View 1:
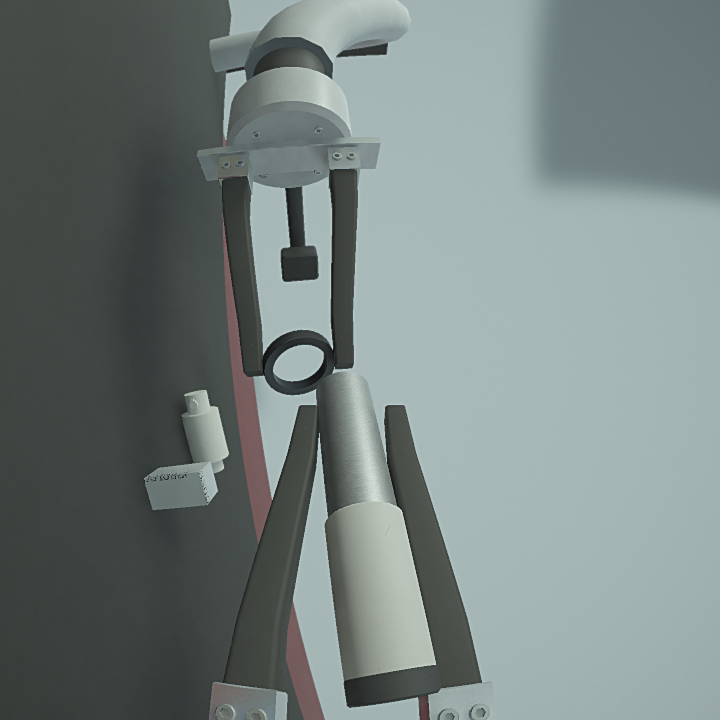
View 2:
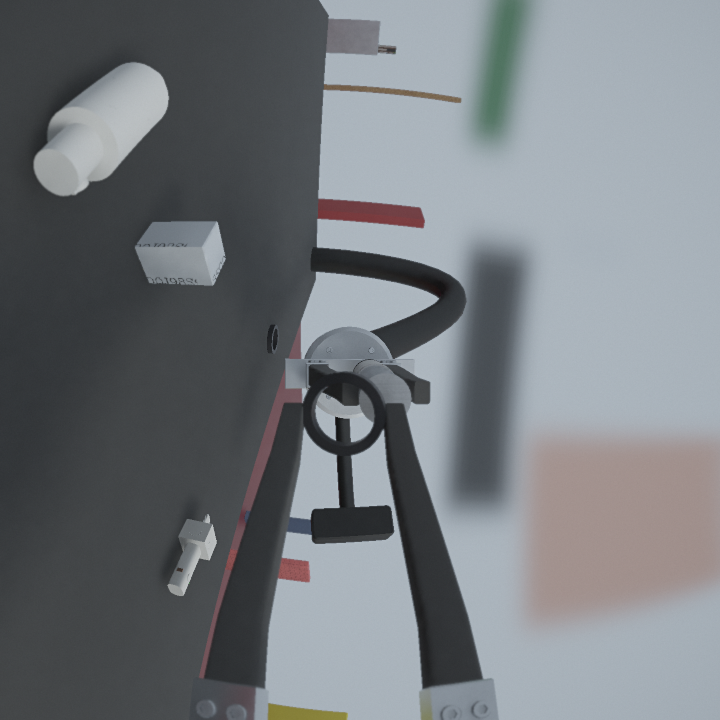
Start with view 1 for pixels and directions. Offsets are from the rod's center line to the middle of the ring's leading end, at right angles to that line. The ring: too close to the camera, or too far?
Too close

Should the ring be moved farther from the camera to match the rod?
Yes

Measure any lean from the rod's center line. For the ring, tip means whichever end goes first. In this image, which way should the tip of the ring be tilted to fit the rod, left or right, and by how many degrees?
Left, 12 degrees

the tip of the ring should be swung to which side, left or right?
left

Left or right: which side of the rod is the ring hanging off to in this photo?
left
